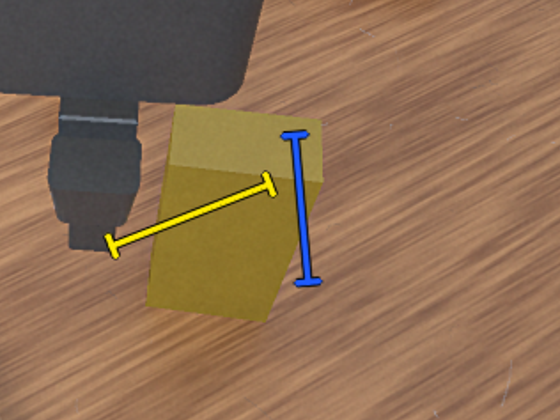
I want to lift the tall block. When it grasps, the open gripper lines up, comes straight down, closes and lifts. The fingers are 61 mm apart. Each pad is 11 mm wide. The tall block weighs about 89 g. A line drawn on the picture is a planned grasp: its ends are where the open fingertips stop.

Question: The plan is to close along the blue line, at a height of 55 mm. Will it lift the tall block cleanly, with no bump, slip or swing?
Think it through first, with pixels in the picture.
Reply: Open fingertips: (308, 282) and (294, 135)
Way in: clear.
The fingers overlap it by 32 mm from their tips.
Width at the pads: 24 mm
Once gripped, the pads press on it head-on.
Weight: about 89 g
Center of mass: (224, 222), 22 mm horizontally from the middle of where it's gripped
The pads can hold that.
Answer: Yes.
